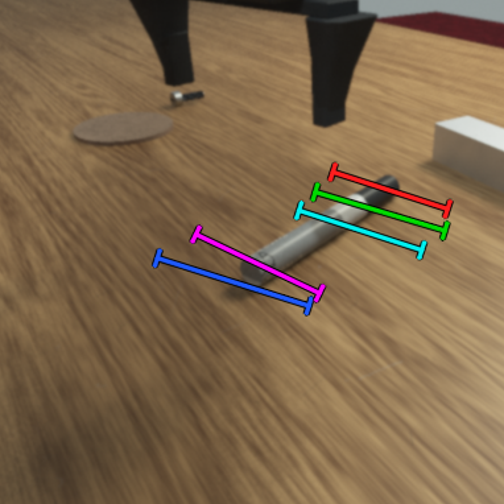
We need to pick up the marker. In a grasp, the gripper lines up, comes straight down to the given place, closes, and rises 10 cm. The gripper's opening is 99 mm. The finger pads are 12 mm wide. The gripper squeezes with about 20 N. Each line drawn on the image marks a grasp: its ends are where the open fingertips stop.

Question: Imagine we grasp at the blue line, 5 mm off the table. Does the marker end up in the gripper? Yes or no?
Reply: No
